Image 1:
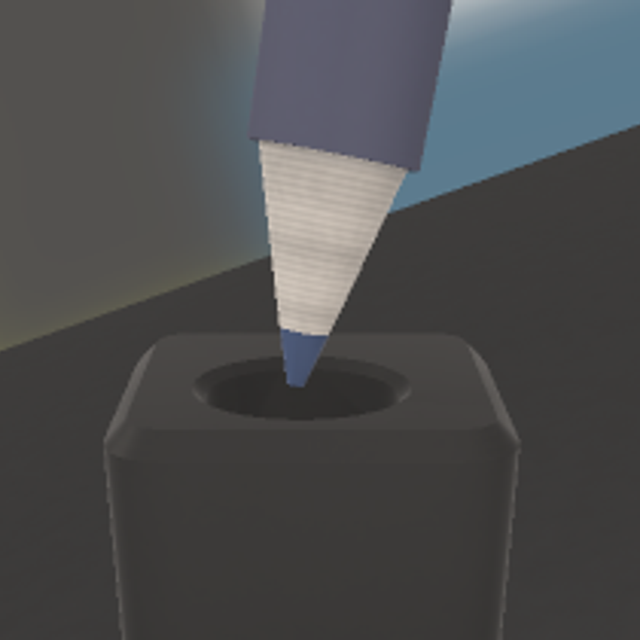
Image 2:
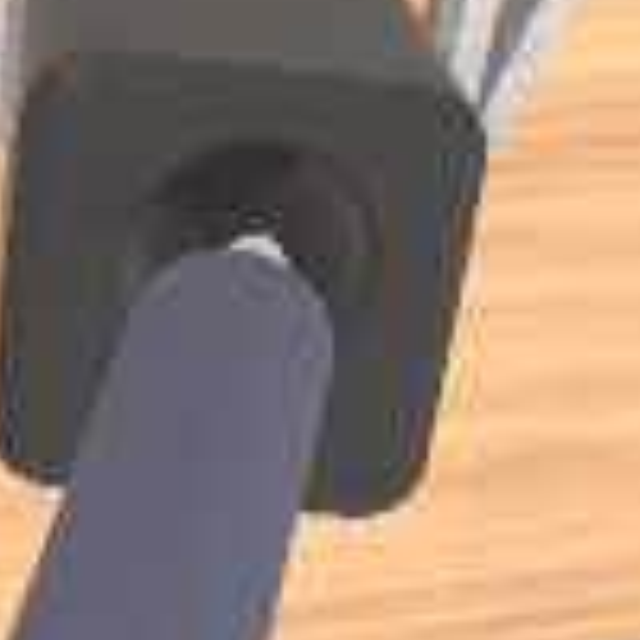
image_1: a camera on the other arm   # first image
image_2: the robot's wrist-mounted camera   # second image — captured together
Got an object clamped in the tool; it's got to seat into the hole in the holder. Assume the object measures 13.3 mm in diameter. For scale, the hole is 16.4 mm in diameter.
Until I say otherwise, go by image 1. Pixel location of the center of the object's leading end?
(295,384)
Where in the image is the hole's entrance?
(301,385)
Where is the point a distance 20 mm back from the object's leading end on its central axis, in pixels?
(341,110)
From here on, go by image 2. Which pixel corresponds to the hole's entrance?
(250,264)
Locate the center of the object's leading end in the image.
(262,238)
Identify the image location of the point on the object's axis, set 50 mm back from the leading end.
(149,613)
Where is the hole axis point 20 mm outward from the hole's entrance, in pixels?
(272,360)
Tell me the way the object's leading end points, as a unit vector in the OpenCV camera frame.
[0.20, -0.58, 0.79]
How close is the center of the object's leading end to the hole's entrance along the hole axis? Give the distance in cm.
0.07 cm
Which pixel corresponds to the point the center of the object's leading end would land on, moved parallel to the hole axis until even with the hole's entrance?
(262,235)
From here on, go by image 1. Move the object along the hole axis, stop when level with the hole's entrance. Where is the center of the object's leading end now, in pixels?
(295,393)
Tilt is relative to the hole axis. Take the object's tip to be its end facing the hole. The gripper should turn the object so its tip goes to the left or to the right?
So the tip goes to the right.
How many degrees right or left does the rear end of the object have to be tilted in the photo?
10.2° left.
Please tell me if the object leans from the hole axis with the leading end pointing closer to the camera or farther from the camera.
closer
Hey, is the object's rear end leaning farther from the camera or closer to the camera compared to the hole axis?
farther
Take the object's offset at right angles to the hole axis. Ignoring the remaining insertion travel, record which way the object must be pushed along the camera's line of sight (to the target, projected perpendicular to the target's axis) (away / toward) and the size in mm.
Away, 2.1 mm
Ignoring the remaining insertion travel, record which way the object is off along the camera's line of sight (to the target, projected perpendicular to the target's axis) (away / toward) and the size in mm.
Toward, 2.1 mm
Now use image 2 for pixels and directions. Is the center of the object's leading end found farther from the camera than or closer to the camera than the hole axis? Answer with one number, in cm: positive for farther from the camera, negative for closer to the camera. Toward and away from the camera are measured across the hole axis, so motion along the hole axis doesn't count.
-0.18
